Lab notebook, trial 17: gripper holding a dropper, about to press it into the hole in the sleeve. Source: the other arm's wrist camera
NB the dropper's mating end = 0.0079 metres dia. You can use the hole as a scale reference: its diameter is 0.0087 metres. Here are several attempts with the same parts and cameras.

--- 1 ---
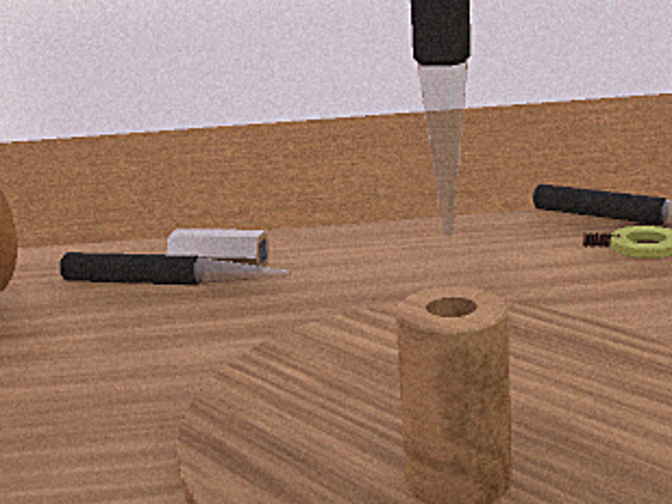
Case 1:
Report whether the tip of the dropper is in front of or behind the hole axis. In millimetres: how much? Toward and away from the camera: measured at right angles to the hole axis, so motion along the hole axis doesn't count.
0.0 mm
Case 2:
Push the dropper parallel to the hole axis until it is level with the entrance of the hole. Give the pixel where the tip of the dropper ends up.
(451, 307)
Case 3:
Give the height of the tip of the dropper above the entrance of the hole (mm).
13.0 mm

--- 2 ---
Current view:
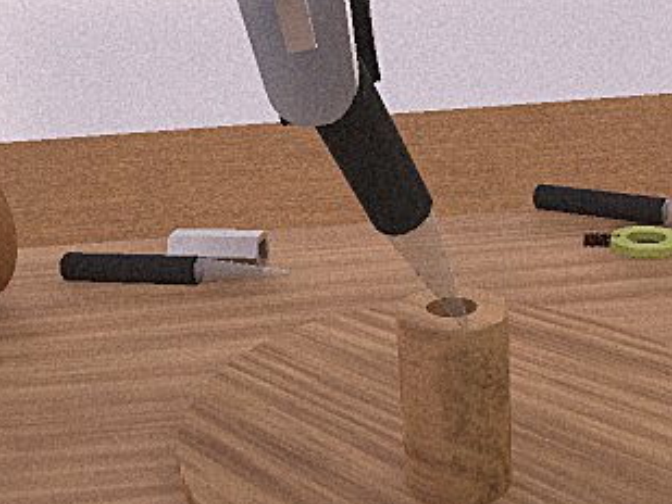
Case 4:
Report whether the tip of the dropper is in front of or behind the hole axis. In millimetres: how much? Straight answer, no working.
in front, 8.9 mm
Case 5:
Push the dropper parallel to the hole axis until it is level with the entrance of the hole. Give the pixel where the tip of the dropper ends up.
(465, 328)
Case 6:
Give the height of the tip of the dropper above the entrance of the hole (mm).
0.6 mm

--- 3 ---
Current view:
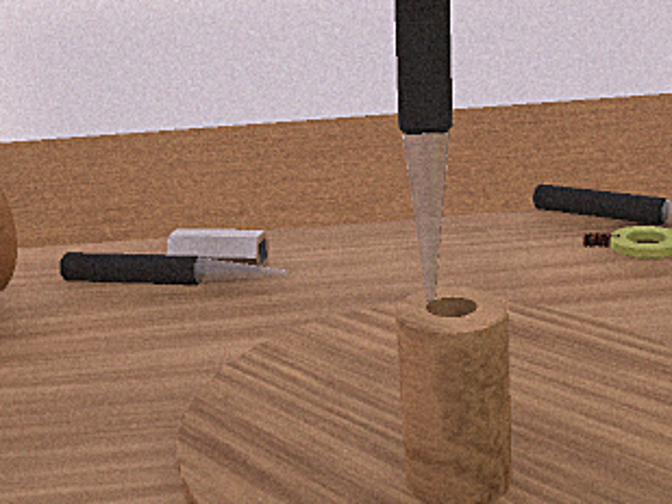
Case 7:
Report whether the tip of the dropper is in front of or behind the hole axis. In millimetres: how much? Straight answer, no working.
behind, 0.4 mm
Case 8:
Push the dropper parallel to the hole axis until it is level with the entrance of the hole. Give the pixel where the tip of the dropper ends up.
(430, 306)
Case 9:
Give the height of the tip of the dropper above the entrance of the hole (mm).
1.0 mm

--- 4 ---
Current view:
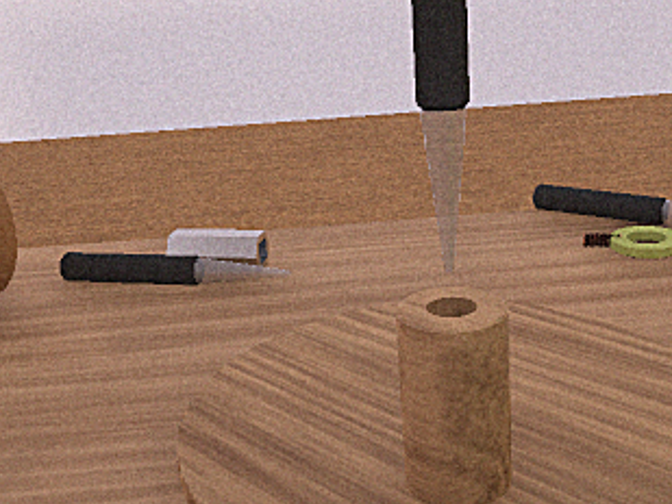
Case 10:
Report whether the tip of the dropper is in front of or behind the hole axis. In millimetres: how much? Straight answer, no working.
behind, 6.2 mm
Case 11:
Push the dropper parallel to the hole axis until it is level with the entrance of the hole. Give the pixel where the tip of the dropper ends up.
(450, 292)
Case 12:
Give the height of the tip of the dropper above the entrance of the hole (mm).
4.0 mm

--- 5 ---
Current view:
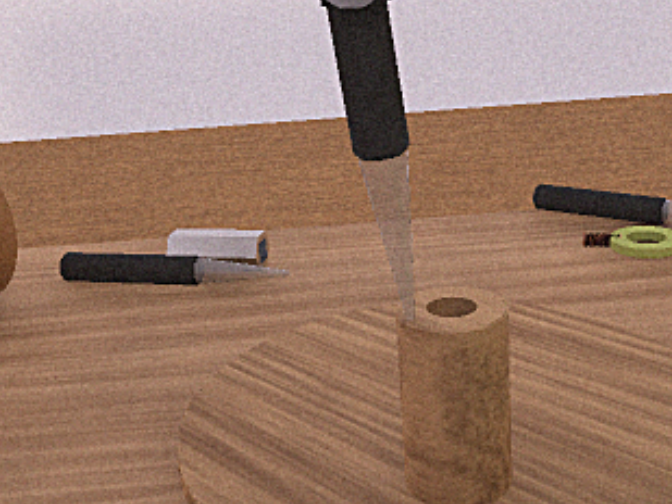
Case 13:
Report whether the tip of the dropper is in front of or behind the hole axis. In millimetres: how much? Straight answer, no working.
in front, 4.6 mm
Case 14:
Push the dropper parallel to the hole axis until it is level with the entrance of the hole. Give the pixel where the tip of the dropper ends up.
(411, 319)
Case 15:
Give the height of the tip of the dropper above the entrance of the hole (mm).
0.2 mm

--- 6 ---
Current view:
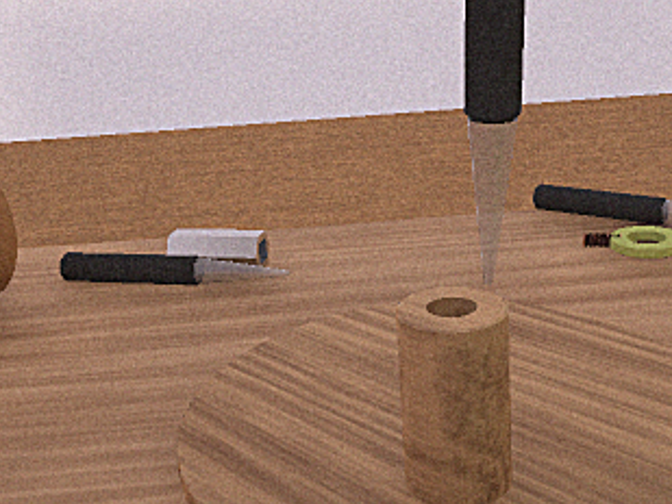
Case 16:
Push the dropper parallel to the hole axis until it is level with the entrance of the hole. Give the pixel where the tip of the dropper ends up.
(489, 304)
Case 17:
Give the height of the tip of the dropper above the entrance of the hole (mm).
3.9 mm

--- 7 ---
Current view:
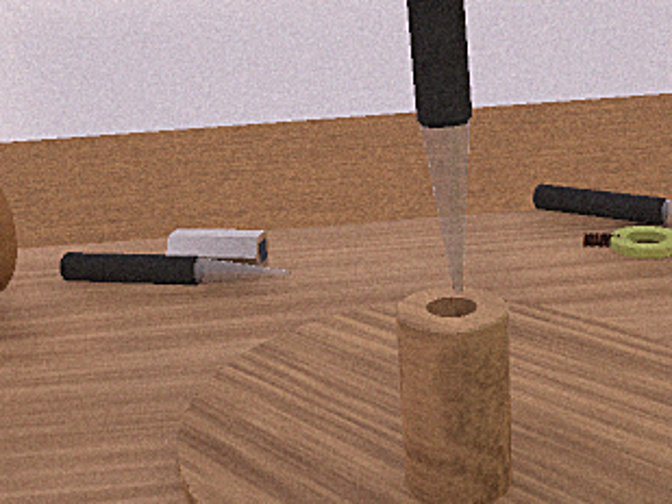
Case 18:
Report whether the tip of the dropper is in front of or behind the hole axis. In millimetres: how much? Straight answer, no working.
behind, 0.6 mm
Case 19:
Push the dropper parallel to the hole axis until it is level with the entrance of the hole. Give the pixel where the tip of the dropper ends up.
(458, 305)
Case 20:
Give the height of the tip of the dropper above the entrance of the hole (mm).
2.6 mm

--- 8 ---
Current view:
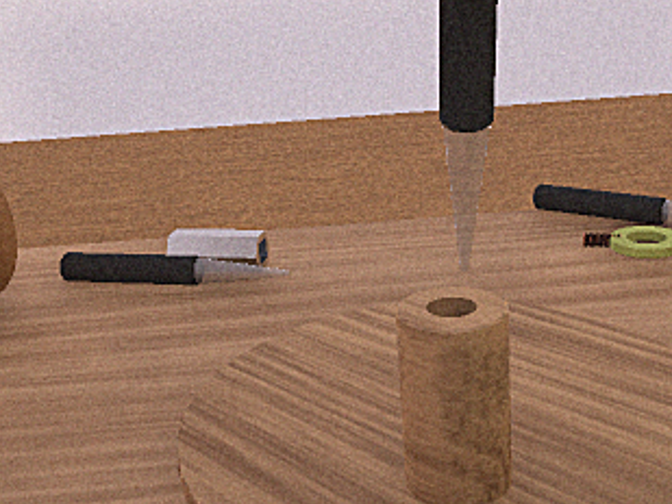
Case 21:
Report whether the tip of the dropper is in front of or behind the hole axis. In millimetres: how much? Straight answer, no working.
behind, 12.2 mm
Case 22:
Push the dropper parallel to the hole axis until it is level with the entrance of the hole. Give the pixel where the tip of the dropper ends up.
(464, 279)
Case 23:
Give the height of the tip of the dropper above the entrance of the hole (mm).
2.1 mm
